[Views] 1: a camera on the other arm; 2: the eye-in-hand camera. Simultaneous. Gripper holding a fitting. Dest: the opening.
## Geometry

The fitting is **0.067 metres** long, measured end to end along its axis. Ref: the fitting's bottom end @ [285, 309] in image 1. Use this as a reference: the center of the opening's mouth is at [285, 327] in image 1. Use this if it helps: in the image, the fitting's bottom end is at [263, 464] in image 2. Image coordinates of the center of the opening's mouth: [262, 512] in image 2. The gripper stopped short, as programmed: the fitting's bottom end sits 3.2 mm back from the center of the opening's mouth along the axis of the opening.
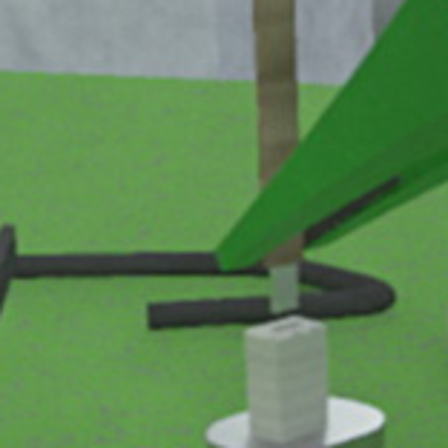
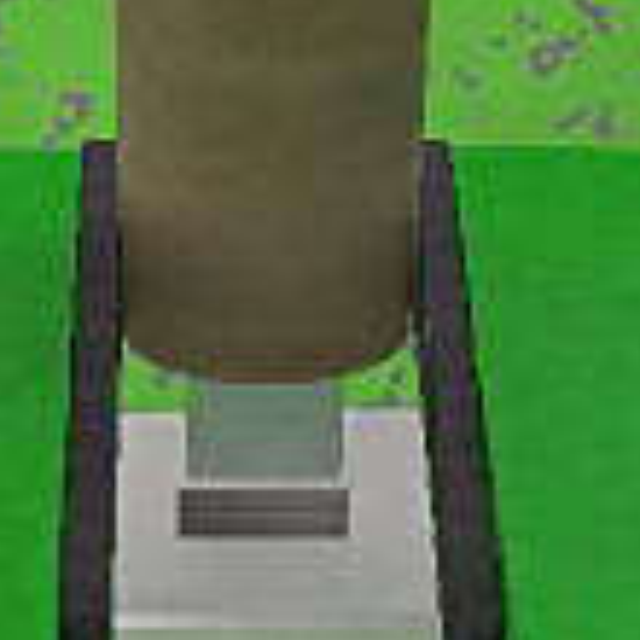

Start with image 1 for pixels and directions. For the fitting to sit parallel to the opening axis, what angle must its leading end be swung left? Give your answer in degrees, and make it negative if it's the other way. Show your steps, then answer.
Leading end at [285, 309]
50 mm back along its center line: [274, 24]
If it were straight, that would be at [274, 24]
The difference has a component of 0.0 px right
At about 5.93 px/mm, that's 0.0 / 5.93 = 0.0 mm
Its upper end leans asin(0.0 / 50) = 0° that way
Final answer: 0
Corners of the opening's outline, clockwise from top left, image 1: [269, 329], [293, 322], [301, 324], [277, 331]
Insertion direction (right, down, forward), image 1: [0.04, 0.98, 0.21]
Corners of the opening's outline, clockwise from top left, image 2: [176, 488], [348, 487], [349, 538], [176, 538]
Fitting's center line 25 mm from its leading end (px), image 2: [272, 25]
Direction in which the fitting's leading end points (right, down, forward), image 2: [0.00, 0.55, 0.83]
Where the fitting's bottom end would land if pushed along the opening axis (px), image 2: [262, 512]
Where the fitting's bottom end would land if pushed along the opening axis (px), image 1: [285, 327]
